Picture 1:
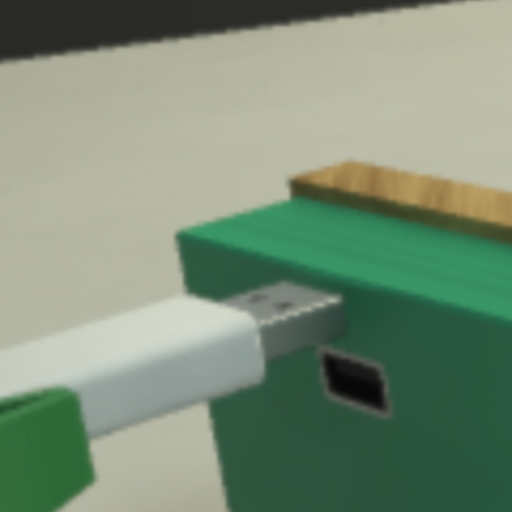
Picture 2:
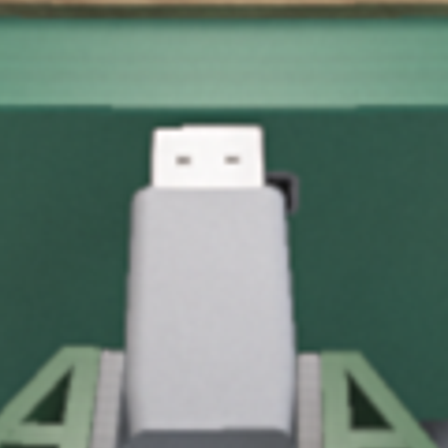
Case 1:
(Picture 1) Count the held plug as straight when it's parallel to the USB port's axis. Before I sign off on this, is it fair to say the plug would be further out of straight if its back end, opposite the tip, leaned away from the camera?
No
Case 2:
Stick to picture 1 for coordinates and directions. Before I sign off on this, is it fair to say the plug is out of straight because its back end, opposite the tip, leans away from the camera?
No
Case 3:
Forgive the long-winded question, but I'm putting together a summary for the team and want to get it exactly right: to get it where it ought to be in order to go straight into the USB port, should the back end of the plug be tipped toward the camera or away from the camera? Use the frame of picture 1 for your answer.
Away
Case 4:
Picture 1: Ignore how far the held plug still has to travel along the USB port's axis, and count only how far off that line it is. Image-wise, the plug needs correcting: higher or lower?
Lower
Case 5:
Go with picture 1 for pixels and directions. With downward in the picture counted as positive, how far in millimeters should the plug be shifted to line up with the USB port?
+9.2 mm
